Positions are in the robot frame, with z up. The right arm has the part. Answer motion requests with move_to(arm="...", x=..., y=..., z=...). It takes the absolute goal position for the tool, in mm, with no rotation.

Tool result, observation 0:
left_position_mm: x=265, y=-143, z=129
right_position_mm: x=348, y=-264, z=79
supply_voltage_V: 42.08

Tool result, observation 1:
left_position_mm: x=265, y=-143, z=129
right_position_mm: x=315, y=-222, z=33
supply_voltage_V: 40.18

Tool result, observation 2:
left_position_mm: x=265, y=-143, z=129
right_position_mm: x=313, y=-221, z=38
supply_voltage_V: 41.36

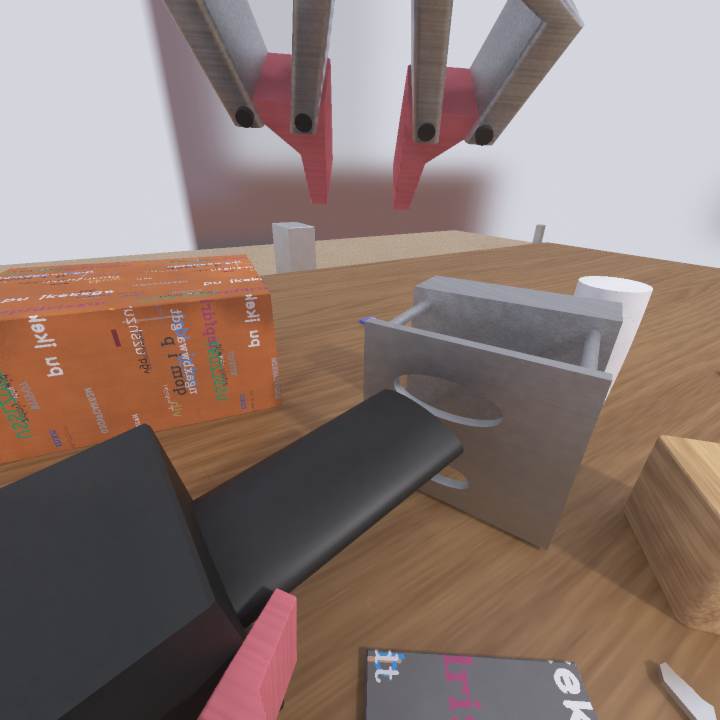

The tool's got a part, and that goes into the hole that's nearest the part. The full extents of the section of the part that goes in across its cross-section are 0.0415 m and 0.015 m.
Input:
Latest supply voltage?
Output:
41.36 V
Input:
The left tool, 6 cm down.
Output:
move_to(arm="left", x=265, y=-143, z=69)
